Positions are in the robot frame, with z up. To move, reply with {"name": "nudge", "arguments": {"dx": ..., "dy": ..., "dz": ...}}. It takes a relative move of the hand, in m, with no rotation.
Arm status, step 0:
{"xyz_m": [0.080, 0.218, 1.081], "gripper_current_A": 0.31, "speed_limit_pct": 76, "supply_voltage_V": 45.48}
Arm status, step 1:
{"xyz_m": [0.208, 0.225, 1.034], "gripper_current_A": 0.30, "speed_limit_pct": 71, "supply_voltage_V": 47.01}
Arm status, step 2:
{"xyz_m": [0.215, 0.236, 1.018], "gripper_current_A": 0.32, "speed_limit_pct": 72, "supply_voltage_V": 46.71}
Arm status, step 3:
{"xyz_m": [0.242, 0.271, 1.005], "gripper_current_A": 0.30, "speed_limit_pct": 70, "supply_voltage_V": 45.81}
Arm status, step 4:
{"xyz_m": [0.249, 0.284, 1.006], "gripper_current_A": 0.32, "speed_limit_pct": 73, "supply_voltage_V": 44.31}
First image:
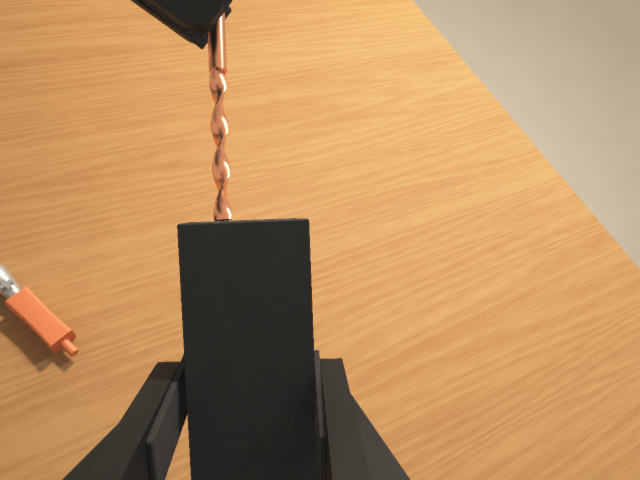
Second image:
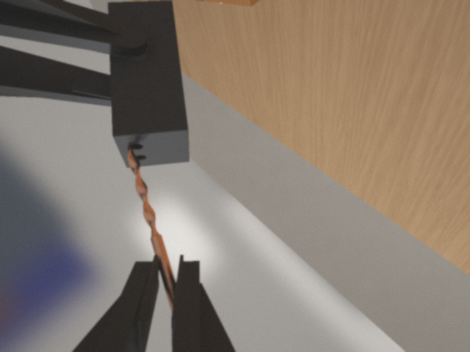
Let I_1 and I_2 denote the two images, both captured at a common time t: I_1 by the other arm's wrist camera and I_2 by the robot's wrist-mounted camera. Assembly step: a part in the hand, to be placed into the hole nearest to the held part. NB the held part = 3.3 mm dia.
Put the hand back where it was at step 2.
{"name": "nudge", "arguments": {"dx": -0.034, "dy": -0.048, "dz": 0.012}}
